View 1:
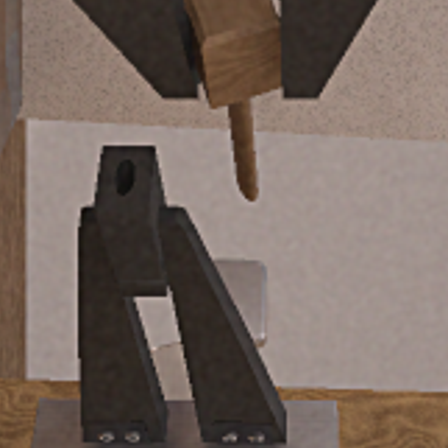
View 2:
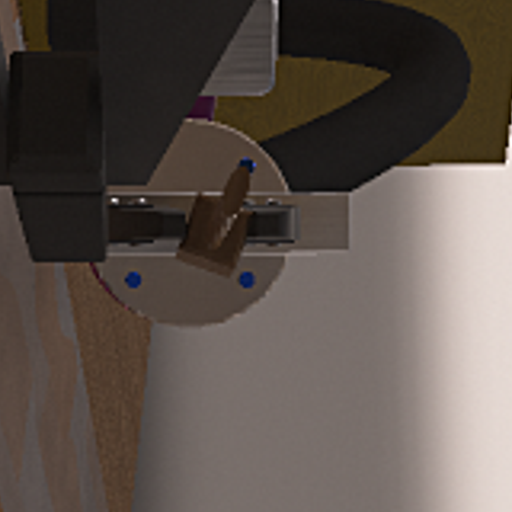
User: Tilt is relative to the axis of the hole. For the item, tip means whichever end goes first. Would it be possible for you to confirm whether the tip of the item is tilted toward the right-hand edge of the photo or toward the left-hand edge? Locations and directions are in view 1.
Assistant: It is tilted toward the right-hand edge.
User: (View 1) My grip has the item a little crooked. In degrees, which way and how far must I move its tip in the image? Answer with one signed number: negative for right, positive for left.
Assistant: 2°
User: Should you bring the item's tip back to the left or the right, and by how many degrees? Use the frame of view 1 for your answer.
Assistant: The left, 2°
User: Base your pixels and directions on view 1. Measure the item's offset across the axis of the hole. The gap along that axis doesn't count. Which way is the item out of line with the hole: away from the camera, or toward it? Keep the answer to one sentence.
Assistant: It is out of line toward the camera.
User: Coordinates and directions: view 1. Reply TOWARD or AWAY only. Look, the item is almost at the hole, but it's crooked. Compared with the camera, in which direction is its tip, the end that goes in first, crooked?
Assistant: AWAY
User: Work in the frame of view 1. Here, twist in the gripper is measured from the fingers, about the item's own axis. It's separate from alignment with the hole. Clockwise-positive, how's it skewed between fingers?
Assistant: -20°
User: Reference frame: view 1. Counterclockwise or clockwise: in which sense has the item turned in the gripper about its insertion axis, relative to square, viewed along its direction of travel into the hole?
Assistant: Counterclockwise
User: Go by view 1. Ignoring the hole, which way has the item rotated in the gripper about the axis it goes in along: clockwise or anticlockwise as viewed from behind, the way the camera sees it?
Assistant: anticlockwise
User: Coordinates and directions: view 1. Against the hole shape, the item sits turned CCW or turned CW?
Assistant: CCW
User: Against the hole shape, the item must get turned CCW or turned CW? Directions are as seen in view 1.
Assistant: CW
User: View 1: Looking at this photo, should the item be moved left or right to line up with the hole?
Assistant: It should be moved left.
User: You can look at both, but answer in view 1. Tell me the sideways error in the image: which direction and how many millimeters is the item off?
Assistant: Right, 23.8 mm
